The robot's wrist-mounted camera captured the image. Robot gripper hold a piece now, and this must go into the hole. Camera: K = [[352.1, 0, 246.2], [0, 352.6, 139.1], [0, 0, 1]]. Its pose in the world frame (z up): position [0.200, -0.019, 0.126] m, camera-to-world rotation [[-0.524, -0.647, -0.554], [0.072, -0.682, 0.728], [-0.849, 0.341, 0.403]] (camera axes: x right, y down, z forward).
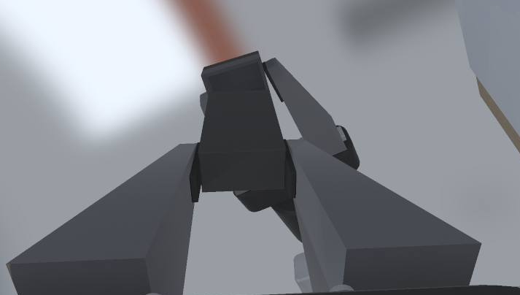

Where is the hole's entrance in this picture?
(236, 84)
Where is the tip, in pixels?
(239, 106)
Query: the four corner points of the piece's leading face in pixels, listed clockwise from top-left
(208, 91), (269, 89), (269, 119), (211, 122)
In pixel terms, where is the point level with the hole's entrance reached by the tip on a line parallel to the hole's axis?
(239, 92)
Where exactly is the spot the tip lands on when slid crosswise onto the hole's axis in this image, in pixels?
(236, 97)
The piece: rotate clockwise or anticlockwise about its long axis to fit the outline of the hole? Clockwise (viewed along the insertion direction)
anticlockwise
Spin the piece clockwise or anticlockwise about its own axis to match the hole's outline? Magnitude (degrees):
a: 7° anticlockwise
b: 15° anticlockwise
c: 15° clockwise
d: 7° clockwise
b
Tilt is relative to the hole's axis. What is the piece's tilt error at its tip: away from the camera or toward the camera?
The tip is off by 3° toward the camera.
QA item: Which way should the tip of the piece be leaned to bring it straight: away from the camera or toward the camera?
The tip should be leaned 3° away from the camera.
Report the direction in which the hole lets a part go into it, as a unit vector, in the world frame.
[-0.22, 0.94, 0.25]
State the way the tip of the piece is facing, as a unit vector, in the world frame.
[-0.18, 0.95, 0.23]
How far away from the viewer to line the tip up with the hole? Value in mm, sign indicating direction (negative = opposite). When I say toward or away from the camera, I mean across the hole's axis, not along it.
-5.1
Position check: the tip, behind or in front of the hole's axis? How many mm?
5.1 mm behind
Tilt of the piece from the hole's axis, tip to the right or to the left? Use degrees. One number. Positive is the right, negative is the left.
0
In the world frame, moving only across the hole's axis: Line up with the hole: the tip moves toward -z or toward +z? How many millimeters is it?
0.8 mm -z
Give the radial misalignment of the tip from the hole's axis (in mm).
5.5
